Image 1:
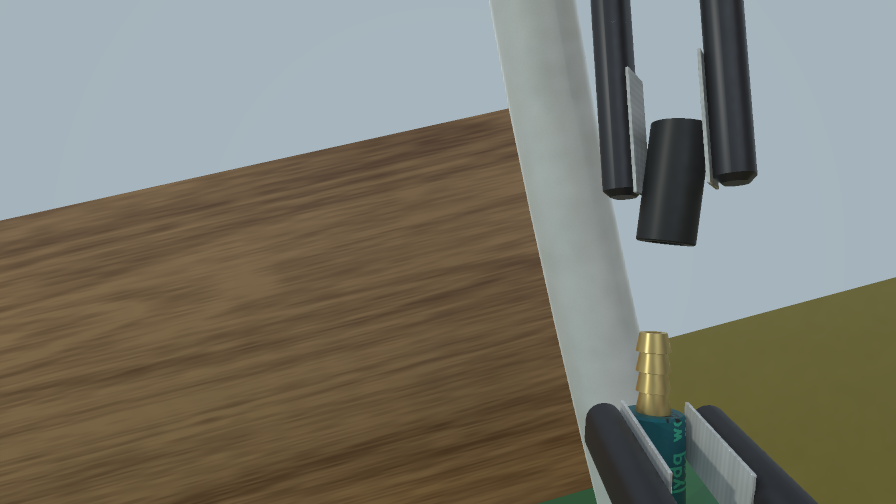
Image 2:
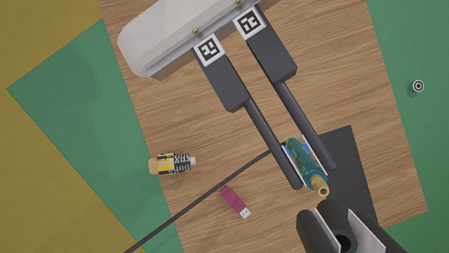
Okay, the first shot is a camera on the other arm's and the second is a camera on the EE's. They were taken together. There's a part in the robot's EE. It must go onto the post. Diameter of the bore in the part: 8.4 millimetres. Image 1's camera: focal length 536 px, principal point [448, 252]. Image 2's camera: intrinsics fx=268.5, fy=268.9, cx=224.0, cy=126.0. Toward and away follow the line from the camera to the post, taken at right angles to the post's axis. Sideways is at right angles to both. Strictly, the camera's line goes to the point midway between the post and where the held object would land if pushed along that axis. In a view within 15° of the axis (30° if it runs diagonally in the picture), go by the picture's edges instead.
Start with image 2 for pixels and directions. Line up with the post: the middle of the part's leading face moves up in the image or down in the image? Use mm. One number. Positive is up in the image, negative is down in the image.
1.4

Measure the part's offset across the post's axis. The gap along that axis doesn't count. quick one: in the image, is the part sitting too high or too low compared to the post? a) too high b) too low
b

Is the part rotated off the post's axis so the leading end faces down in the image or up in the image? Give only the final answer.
up

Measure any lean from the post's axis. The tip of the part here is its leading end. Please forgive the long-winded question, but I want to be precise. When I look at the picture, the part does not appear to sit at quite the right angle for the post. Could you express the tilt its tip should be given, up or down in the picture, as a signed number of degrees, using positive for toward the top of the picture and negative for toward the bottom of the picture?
-1.6°

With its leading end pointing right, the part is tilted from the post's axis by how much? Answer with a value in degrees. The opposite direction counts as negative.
6.7
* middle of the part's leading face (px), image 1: [665, 242]
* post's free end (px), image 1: [653, 332]
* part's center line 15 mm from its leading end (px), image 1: [673, 180]
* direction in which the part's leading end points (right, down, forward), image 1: [-0.13, 0.99, 0.01]
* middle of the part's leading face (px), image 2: [329, 210]
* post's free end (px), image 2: [323, 191]
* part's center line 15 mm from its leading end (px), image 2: [334, 226]
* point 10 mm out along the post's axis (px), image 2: [328, 198]
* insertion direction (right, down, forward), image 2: [0.10, -0.16, 0.98]
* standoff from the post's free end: 21.2 mm
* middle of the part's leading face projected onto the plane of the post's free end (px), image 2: [319, 193]
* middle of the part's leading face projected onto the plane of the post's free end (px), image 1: [665, 332]
